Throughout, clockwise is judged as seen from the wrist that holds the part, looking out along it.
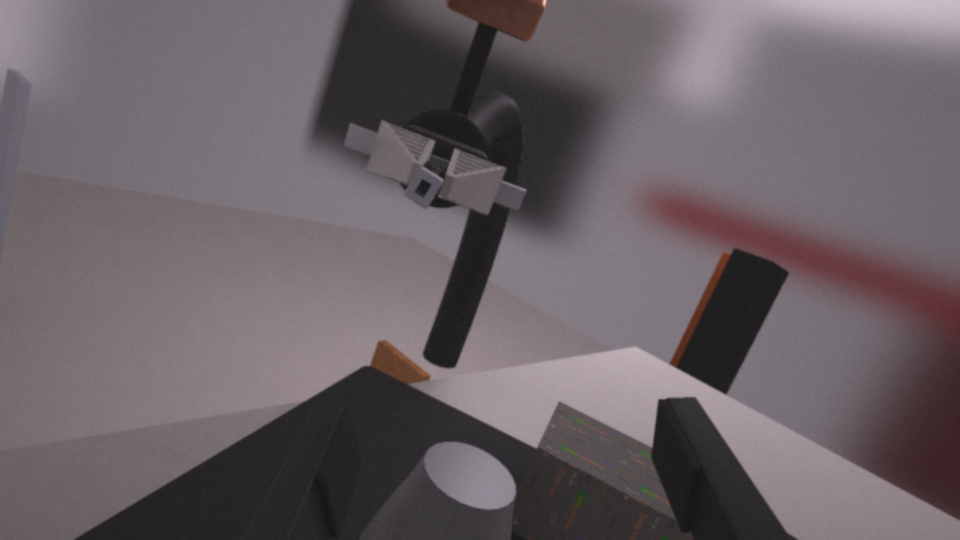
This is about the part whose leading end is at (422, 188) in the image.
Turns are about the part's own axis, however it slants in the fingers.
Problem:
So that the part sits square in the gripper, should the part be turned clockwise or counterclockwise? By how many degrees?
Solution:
clockwise, 12°
